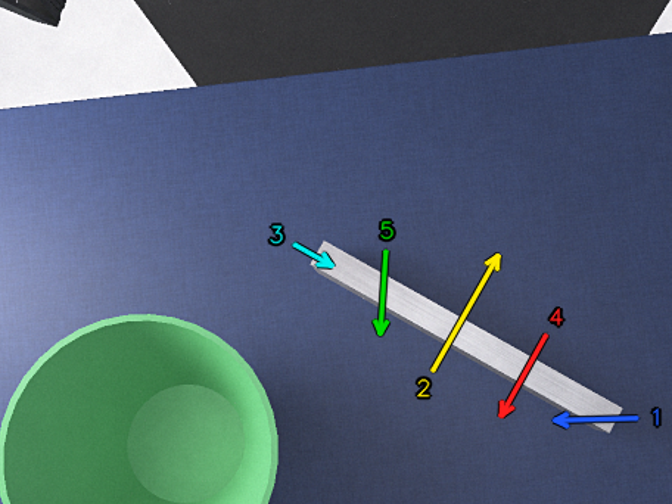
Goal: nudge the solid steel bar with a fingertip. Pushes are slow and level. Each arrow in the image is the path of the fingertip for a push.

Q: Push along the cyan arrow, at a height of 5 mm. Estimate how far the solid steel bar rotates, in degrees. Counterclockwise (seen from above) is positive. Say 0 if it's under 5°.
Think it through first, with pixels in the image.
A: The push goes from [294, 244] to [331, 265].
In the image, it goes mostly right.
The center of mass is at [463, 337].
The push's line passes through the center of mass.
Pushing right, through the center of mass, slides it with almost no turn.
Answer: 0
